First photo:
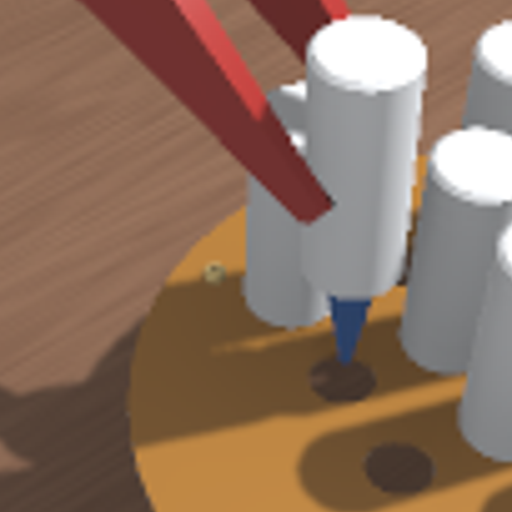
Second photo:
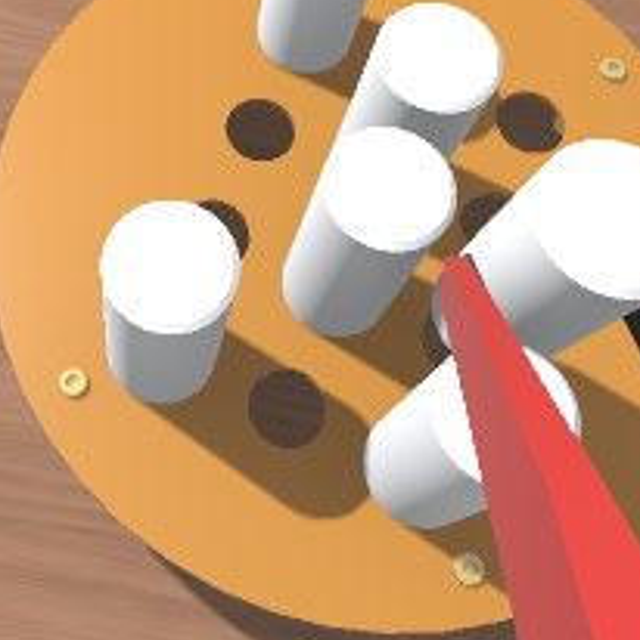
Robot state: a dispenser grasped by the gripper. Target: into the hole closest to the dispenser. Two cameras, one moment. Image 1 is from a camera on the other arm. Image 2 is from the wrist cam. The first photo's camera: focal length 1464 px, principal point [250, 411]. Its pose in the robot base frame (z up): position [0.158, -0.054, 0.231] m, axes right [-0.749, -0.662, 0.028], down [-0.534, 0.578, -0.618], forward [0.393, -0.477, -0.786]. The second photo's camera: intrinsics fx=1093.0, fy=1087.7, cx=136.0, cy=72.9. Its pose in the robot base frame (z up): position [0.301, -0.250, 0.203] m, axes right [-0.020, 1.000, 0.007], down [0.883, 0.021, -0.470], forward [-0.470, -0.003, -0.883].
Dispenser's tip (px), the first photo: [345, 359]
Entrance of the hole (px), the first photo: [342, 377]
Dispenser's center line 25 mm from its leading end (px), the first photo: [352, 261]
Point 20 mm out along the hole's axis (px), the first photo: [351, 303]
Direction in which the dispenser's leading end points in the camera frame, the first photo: [0.00, 0.64, 0.77]
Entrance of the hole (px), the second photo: [460, 340]
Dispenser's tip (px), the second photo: [448, 346]
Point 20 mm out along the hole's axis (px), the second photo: [496, 306]
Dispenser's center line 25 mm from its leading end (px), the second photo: [495, 310]
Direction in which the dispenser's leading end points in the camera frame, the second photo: [0.00, 0.43, 0.90]
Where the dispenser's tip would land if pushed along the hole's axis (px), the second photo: [446, 349]
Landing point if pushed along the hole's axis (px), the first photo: [344, 365]
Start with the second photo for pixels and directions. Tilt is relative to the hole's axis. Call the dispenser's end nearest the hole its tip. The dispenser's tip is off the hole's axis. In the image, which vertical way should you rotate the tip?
Down
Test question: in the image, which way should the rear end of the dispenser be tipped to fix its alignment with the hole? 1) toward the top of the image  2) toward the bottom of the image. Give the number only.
1
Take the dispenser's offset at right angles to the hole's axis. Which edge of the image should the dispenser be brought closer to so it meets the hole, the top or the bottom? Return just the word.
top
